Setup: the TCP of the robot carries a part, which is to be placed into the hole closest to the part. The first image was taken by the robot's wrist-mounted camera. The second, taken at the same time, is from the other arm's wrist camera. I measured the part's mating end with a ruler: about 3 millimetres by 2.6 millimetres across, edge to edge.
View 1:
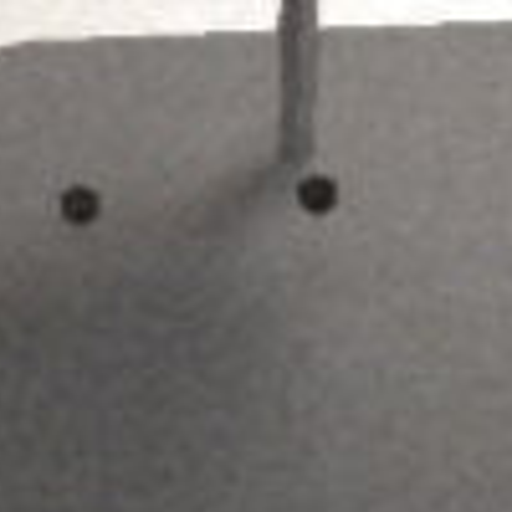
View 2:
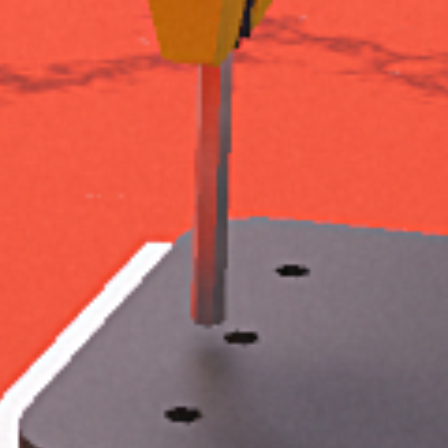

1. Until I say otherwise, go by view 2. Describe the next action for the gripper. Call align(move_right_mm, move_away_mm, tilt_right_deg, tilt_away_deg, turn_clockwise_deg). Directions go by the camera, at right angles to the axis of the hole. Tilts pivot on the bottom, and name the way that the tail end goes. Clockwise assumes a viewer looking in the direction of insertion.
align(2.9, 0.9, -1, 2, 1)
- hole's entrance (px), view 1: x=317, y=194
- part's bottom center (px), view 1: x=294, y=147
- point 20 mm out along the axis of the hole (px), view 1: x=336, y=30
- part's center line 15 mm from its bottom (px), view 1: x=298, y=29
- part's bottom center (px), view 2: x=207, y=320
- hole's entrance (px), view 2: x=241, y=338
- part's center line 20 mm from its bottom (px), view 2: x=214, y=96
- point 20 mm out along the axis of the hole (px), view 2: x=243, y=112
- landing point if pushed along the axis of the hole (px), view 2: x=207, y=341
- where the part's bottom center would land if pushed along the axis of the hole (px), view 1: x=293, y=161
